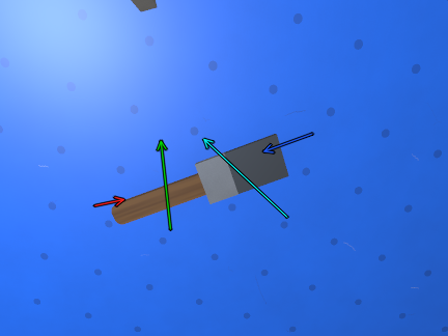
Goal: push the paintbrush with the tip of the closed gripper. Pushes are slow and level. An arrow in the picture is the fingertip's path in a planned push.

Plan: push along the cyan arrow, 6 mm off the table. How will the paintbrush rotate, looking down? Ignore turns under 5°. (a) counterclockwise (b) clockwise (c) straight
a
